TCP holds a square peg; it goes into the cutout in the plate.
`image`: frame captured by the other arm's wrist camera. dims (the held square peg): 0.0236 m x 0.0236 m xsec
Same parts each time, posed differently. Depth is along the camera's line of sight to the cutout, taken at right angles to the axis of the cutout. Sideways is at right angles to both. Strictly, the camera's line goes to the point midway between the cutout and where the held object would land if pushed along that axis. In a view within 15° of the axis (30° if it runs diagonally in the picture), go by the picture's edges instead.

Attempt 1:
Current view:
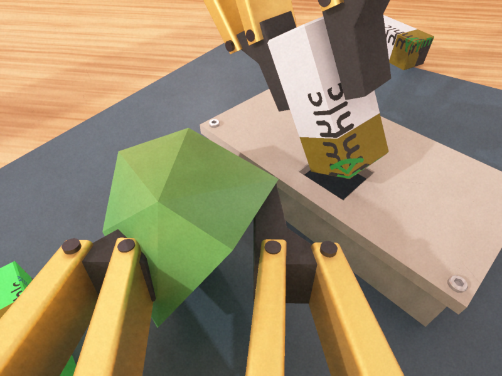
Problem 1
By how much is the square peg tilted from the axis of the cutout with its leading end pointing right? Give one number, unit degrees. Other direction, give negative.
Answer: 29
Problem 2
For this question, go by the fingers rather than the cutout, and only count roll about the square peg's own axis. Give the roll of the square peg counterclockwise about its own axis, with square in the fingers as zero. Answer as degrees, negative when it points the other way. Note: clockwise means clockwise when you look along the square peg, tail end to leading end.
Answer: -11
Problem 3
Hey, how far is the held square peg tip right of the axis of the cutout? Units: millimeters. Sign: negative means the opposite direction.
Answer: 4.2
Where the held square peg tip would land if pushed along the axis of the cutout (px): x=345, y=174

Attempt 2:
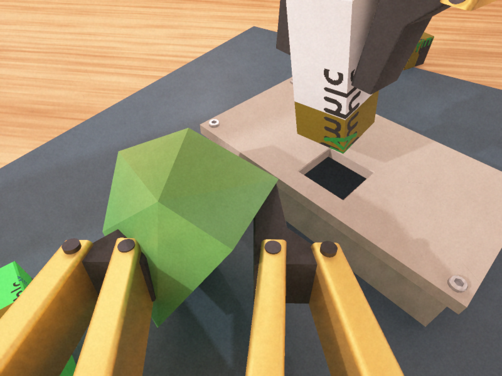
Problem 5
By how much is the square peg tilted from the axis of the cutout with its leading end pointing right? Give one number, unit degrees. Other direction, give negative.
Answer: 9
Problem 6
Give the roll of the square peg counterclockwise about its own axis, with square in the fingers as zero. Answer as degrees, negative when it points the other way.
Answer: 3
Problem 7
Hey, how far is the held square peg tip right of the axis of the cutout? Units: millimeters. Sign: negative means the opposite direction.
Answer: -5.0
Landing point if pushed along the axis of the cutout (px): x=328, y=157

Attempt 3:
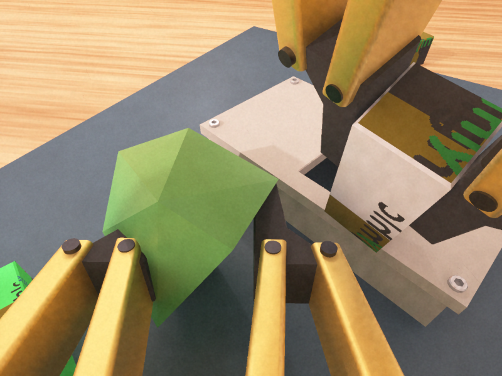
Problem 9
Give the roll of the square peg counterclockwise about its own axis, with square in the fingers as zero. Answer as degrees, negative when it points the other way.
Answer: 4
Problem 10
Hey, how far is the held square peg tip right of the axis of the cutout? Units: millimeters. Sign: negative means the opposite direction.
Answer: 17.0
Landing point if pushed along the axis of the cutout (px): x=363, y=220

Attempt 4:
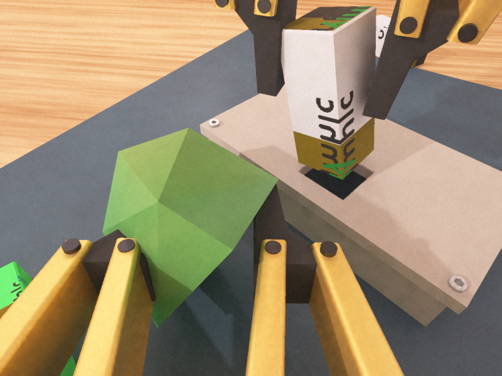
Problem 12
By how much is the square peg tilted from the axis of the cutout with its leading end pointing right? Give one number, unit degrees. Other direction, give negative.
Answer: 15
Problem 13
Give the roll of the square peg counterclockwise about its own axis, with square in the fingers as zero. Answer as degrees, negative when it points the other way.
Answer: -23
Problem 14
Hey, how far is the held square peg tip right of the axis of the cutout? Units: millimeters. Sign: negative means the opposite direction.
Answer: -1.9
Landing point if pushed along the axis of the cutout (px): x=333, y=166

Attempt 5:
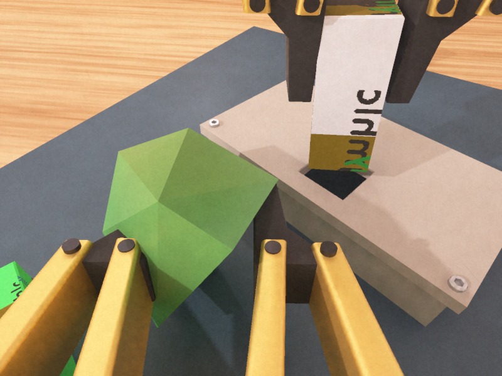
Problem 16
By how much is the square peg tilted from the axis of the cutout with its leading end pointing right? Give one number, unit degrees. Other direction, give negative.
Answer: 5
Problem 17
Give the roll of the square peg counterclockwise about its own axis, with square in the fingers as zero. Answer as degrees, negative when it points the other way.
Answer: -9
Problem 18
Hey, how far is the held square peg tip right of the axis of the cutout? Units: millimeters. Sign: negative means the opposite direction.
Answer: -1.8
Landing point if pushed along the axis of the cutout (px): x=332, y=169

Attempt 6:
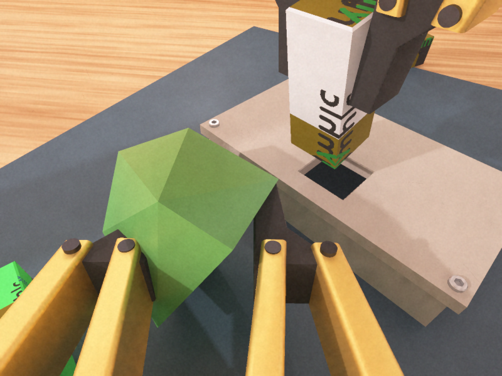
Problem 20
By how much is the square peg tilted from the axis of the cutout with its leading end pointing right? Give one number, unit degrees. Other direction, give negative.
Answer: 5
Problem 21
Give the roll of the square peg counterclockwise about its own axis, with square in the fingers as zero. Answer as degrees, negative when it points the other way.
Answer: 0
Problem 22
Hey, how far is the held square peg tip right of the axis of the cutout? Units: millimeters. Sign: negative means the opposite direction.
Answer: -6.2
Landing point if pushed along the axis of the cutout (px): x=324, y=163

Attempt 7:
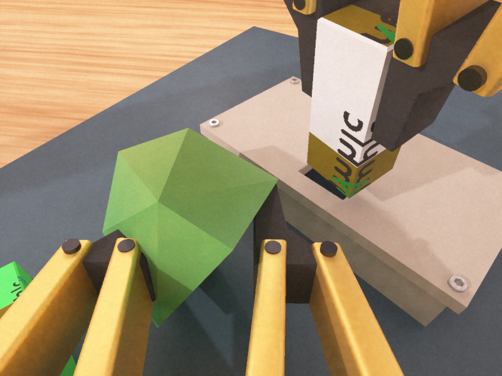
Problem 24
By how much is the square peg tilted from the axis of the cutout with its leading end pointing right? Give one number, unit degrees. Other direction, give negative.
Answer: 3
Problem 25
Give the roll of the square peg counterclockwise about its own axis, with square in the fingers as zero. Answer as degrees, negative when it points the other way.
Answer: 0
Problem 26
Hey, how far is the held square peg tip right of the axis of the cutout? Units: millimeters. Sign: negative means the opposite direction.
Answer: 4.3
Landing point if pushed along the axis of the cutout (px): x=341, y=188

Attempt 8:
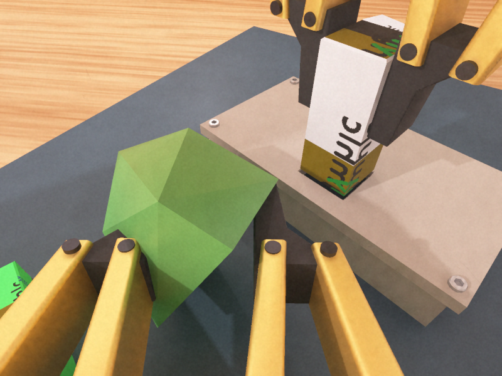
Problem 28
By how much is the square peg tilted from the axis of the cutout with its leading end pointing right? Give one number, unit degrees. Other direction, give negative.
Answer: 0
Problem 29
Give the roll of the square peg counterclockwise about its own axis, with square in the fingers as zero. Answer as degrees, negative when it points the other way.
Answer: 0
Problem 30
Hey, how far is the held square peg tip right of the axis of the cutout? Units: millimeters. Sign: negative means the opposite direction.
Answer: 0.0
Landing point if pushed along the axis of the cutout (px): x=336, y=171
